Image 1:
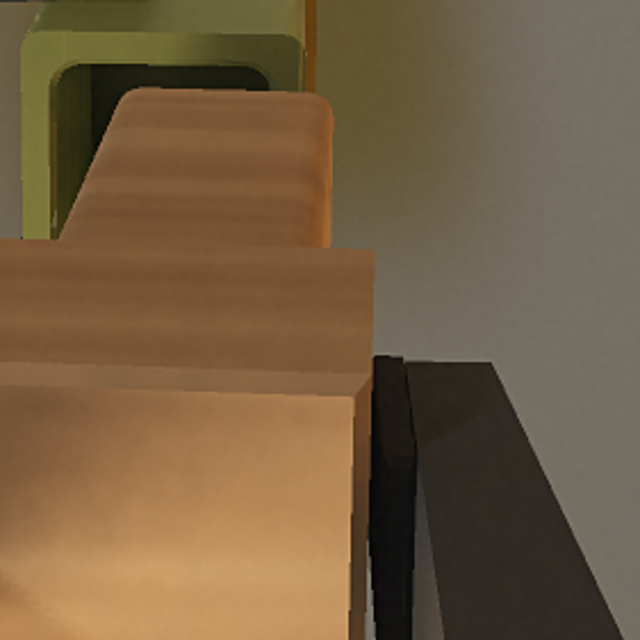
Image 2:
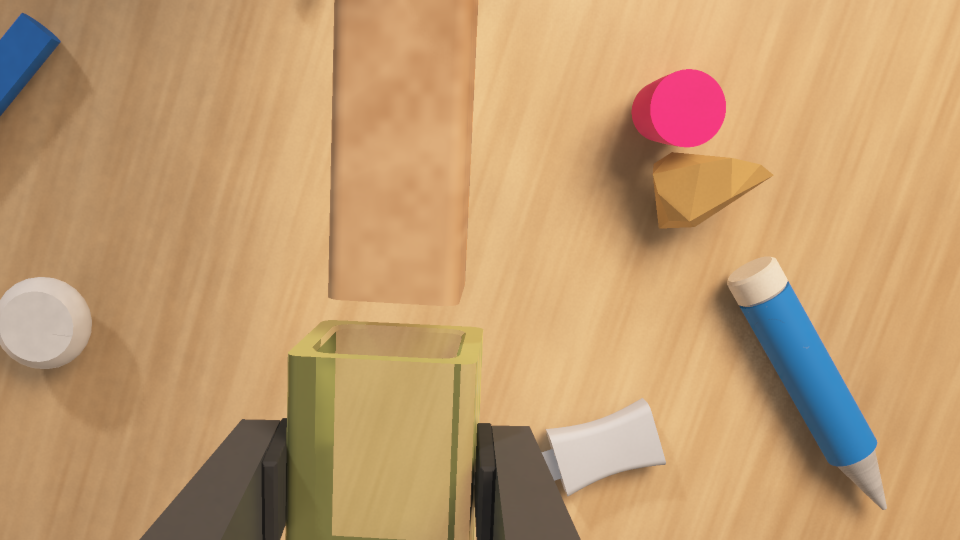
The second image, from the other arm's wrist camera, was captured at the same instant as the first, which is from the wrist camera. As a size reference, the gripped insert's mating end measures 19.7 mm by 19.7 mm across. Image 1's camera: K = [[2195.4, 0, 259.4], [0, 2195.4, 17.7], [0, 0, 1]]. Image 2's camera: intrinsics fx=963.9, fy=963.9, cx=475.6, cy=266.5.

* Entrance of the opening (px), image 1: [162, 169]
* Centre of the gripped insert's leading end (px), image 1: [224, 193]
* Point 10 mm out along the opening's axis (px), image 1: [156, 202]
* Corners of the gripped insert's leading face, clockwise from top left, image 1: [116, 87], [333, 92], [329, 298], [117, 291]
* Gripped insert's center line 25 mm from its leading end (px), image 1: [201, 290]
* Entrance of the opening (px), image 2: [392, 340]
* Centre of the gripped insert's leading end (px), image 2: [399, 289]
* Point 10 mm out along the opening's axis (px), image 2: [394, 275]
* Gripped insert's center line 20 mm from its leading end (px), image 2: [404, 162]
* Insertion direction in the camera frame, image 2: [-0.04, 0.99, 0.13]
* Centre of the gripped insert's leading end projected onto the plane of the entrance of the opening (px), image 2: [398, 332]
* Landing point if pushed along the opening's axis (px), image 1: [226, 171]

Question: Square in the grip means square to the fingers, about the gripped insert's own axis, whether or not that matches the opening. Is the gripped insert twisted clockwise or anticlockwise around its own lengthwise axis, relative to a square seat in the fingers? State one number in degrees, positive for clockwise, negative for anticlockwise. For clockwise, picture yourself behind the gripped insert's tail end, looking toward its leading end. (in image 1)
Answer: 0.0

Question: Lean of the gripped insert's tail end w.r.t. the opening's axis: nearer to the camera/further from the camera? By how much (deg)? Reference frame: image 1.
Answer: 0.9° further

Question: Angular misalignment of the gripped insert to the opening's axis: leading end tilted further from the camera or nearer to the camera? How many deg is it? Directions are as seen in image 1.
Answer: 0.9° nearer

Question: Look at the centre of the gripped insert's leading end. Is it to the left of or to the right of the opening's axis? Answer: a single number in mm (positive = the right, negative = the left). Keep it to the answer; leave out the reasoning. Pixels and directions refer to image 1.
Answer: 6.0

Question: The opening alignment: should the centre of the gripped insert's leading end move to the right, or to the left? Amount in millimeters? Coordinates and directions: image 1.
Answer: 6.0 mm left

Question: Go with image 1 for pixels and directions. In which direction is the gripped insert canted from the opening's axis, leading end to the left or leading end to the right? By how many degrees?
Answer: 2.3° right

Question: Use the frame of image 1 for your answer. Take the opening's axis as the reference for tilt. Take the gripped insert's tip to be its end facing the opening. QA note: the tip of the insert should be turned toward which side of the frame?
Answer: Left
